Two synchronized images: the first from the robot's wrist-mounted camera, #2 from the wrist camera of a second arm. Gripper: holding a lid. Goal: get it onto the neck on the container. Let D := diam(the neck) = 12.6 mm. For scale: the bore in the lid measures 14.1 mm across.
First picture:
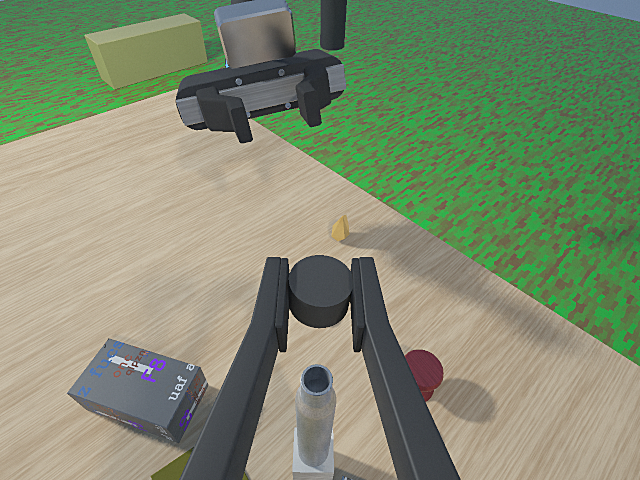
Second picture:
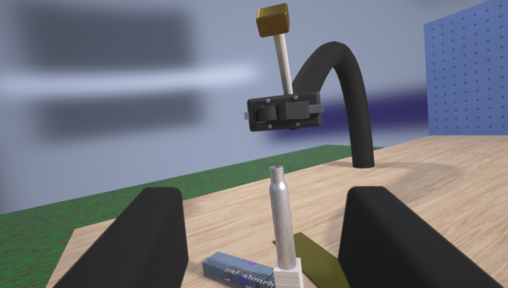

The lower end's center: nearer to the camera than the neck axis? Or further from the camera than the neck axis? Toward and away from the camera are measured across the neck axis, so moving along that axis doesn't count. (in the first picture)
further
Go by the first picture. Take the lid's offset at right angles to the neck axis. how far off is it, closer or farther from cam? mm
farther, 6.5 mm
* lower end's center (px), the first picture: (318, 302)
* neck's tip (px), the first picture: (316, 379)
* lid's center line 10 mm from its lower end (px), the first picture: (320, 282)
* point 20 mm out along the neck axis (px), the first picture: (317, 355)
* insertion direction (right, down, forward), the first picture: [-0.03, 0.69, 0.73]
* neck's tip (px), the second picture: (276, 166)
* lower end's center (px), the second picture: (269, 120)
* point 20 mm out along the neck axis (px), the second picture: (273, 145)
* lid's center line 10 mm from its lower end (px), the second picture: (267, 109)
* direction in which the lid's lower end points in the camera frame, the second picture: [0.16, 0.98, 0.09]
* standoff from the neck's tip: 43.0 mm
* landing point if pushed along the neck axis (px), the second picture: (275, 168)
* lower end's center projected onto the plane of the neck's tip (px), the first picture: (316, 363)
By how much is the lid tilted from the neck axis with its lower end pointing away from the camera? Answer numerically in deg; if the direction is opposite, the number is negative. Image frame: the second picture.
0
